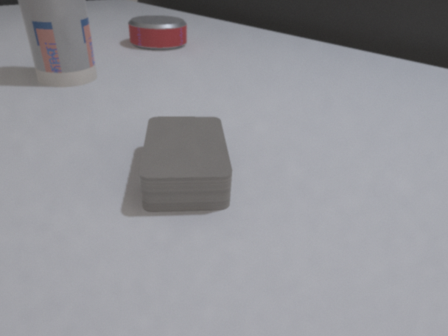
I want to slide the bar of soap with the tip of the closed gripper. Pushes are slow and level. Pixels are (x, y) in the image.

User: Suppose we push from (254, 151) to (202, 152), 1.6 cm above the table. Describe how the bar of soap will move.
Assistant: It slides along with almost no turn.

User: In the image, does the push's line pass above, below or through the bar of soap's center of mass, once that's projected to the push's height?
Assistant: Through it

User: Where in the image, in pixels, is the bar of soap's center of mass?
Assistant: (185, 158)

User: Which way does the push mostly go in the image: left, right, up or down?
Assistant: left
